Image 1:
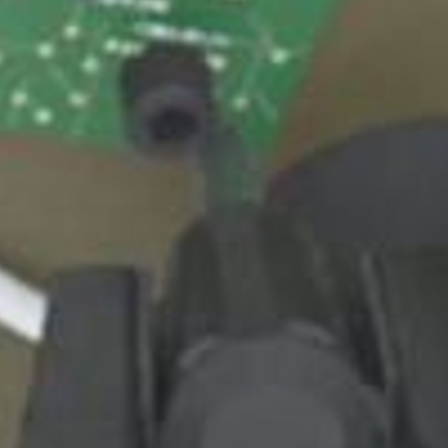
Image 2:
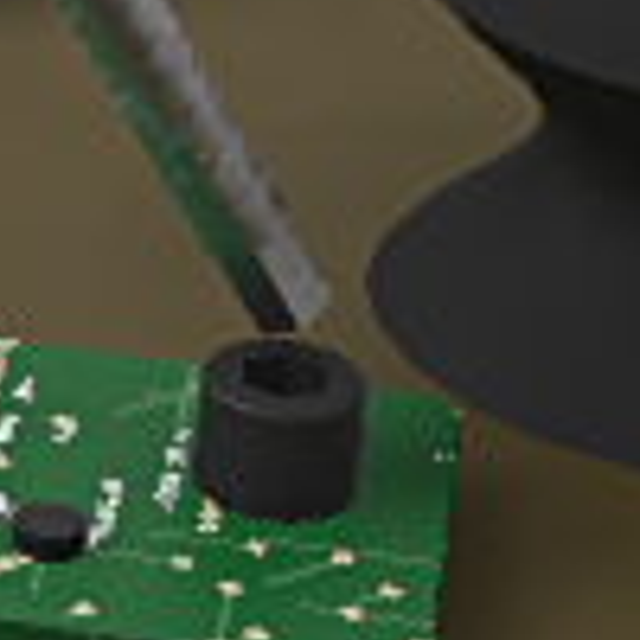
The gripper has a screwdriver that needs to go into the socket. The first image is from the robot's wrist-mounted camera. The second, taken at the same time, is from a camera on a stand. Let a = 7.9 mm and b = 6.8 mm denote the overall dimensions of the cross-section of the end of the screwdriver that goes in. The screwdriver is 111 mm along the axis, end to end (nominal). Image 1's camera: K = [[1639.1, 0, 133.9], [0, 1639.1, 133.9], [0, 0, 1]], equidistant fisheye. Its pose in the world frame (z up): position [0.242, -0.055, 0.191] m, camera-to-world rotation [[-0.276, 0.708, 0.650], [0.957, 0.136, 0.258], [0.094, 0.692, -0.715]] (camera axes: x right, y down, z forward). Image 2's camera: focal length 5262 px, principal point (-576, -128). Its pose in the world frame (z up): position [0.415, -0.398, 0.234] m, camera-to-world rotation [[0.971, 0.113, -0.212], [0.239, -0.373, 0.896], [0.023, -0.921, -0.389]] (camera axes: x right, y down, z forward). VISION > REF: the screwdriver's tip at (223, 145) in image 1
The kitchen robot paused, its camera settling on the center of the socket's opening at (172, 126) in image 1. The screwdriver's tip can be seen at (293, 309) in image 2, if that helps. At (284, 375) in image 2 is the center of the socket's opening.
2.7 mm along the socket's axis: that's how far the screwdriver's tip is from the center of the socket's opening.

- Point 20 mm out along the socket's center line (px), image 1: (188, 226)
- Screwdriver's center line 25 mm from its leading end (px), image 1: (230, 188)
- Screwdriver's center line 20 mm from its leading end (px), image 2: (194, 143)
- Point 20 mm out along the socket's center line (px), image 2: (305, 167)
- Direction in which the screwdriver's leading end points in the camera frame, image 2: [0.50, 0.75, 0.44]
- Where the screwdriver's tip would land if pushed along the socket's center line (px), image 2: (290, 336)
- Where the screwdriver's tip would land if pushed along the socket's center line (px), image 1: (220, 132)

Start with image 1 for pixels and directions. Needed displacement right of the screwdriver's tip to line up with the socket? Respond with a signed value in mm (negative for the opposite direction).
-6.8

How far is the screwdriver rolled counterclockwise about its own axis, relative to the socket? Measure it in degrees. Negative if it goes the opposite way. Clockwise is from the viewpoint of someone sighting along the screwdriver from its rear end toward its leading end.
18.1

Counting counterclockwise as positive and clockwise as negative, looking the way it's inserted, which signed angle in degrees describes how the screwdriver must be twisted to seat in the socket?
-18.1°

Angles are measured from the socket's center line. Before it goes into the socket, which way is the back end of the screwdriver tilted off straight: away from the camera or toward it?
The back end is tilted 31.9° toward the camera.

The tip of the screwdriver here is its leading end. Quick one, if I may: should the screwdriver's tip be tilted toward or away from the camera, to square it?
Toward

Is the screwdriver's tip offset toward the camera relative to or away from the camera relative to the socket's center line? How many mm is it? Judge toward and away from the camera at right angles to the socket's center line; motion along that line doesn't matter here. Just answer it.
2.9 mm away

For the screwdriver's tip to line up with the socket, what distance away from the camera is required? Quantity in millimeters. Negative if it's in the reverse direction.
-2.9

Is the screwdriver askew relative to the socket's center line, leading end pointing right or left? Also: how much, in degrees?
0.9° right

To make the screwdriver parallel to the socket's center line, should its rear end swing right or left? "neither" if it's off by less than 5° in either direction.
neither
